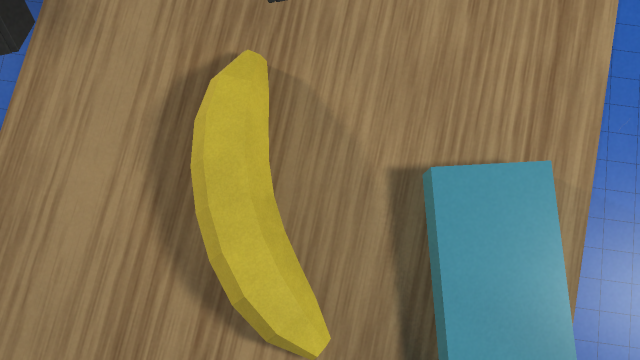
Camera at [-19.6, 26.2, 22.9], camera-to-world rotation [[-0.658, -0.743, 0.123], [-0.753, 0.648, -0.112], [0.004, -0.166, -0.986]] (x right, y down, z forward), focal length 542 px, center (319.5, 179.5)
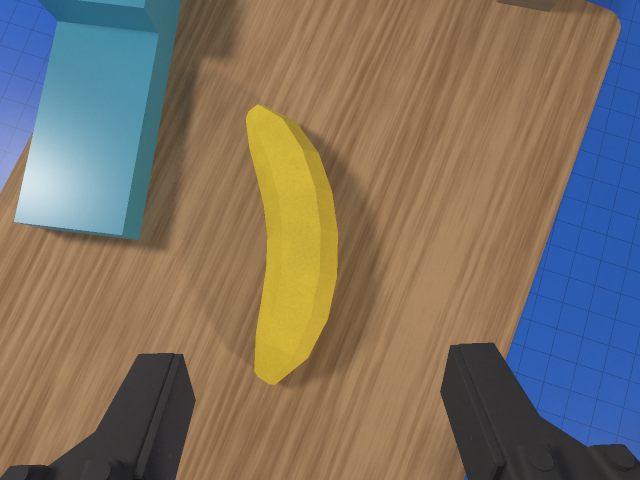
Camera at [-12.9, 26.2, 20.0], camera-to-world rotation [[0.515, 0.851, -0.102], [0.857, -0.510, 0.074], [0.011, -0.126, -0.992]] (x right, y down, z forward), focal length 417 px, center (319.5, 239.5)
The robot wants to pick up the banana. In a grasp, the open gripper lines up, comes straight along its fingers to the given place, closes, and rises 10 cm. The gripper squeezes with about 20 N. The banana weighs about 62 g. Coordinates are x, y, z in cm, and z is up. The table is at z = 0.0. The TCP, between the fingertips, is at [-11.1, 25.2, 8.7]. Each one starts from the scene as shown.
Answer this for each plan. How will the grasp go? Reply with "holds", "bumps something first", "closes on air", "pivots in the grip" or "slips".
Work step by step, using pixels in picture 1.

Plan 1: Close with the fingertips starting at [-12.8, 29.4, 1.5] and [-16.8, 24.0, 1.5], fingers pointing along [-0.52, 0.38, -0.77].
Open fingertips: [145, 194] and [313, 181]
Their height above the table: 1.5 cm
Way in: clear.
The fingers overlap it by 2.3 cm from their tips.
Width at the pads: 3.1 cm
Once gripped, the pads press on it head-on.
Weight: about 62 g
Center of mass: [246, 202]
The pads can hold that.
Answer: holds

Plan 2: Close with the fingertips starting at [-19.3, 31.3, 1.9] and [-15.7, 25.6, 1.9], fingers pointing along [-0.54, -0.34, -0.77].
Open fingertips: [209, 354] and [264, 184]
Their height above the table: 1.9 cm
Way in: a finger hits the banana at [218, 160].
Answer: bumps something first

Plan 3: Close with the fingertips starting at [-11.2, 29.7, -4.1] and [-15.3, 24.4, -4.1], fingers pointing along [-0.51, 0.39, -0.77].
Open fingertips: [156, 189] and [289, 180]
Their height above the table: -4.1 cm
Way in: a finger hits the table at [284, 62].
Answer: bumps something first
